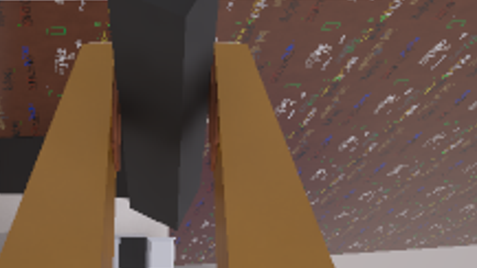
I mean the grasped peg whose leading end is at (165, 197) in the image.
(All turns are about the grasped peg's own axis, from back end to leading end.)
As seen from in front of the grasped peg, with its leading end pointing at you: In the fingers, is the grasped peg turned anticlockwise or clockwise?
Anticlockwise
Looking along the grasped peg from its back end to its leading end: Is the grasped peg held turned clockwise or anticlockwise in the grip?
Clockwise
